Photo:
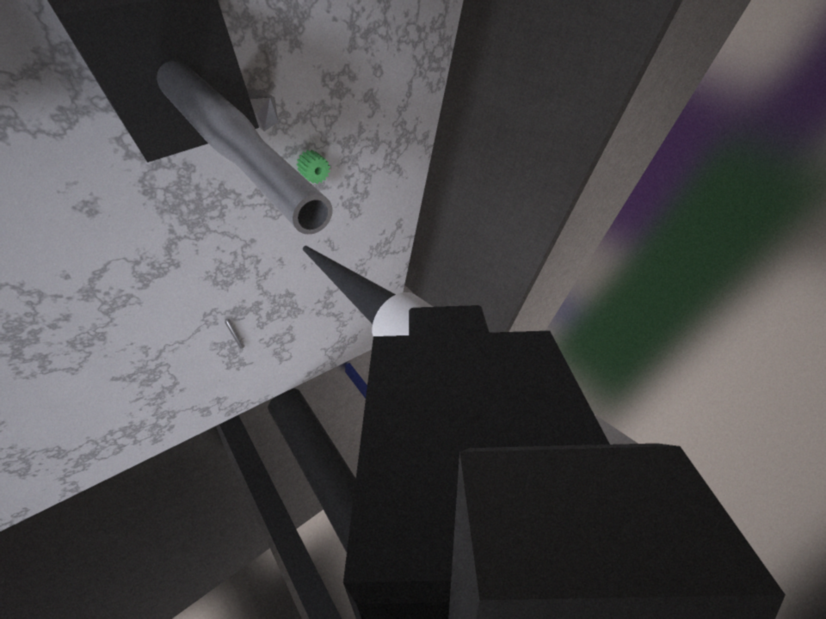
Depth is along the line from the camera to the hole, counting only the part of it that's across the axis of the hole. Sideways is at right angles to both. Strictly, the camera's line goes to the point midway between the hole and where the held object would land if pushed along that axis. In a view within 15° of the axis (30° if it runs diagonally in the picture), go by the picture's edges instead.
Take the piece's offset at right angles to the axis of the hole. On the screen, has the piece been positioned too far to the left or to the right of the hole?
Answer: It has been positioned too far to the left.
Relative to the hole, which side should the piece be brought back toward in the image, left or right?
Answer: Right
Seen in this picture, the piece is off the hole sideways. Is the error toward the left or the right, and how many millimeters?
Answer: Toward the left, 10.7 mm
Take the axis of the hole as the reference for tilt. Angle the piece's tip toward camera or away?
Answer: toward
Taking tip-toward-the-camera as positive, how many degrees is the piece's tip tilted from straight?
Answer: -11 degrees
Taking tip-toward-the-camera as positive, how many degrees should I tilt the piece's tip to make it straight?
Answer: 11 degrees
